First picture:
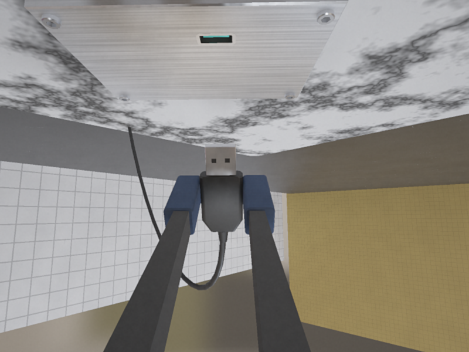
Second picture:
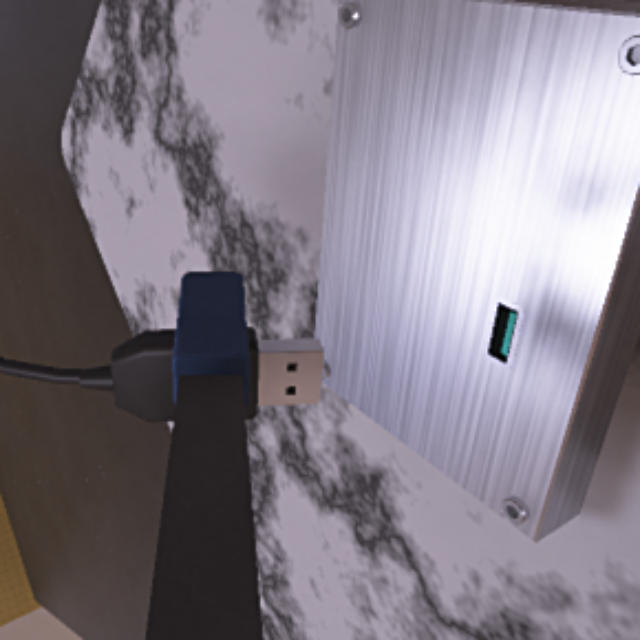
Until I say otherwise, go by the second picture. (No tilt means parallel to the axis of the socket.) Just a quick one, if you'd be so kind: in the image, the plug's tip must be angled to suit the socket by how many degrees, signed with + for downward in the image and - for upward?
-20°

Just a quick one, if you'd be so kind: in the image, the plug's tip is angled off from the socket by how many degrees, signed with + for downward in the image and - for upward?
+20°

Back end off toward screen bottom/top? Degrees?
Toward screen top, 20°

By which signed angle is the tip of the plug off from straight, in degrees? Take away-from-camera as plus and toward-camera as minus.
-22°

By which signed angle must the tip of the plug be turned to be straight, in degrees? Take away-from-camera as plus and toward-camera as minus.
+22°

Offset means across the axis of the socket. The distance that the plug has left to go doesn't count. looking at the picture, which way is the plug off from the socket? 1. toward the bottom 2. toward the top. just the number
2

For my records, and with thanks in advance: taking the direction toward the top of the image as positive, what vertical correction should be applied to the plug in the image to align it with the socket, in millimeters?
-6 mm

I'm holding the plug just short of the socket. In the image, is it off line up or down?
up

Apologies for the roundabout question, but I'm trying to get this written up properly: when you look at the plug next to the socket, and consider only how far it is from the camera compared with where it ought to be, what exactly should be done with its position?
Move it closer to the camera
